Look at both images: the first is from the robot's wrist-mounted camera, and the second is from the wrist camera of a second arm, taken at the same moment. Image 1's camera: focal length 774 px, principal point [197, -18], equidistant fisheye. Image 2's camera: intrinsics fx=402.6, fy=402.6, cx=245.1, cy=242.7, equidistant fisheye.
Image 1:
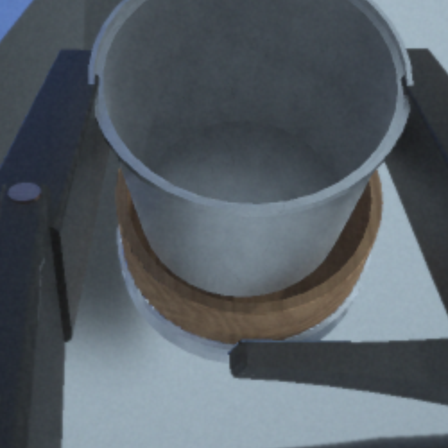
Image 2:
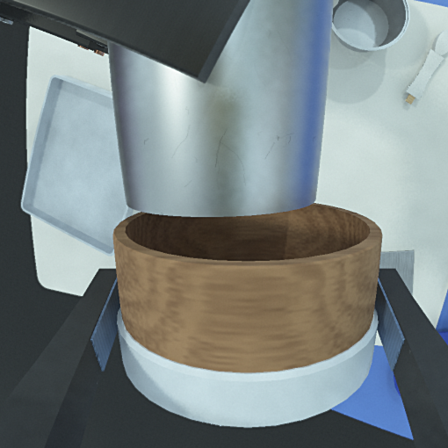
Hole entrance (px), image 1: [250, 189]
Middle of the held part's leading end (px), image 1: [241, 202]
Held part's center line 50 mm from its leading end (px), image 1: [250, 78]
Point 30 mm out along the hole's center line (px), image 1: [257, 123]
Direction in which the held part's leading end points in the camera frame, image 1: [0.01, 0.70, 0.71]
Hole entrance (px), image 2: [247, 221]
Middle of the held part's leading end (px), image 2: [220, 197]
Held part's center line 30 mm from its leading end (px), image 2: [219, 81]
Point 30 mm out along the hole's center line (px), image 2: [247, 103]
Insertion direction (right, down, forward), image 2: [0.00, 0.96, 0.29]
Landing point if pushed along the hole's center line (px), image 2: [221, 218]
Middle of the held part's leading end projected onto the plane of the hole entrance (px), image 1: [240, 214]
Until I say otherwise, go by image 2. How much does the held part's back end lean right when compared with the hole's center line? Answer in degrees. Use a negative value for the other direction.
-0.3
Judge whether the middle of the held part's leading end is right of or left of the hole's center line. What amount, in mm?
Left, 7 mm
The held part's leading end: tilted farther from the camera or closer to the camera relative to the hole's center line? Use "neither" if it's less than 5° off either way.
neither
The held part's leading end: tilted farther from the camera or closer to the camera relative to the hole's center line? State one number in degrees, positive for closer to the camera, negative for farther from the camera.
0.7
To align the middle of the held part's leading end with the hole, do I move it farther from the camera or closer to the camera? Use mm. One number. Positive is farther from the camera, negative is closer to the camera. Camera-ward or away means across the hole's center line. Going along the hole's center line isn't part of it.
-3
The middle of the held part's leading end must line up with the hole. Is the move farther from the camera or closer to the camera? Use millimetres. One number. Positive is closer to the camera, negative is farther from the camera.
3
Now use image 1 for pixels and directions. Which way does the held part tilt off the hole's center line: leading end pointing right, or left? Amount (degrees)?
Right, 0.6°
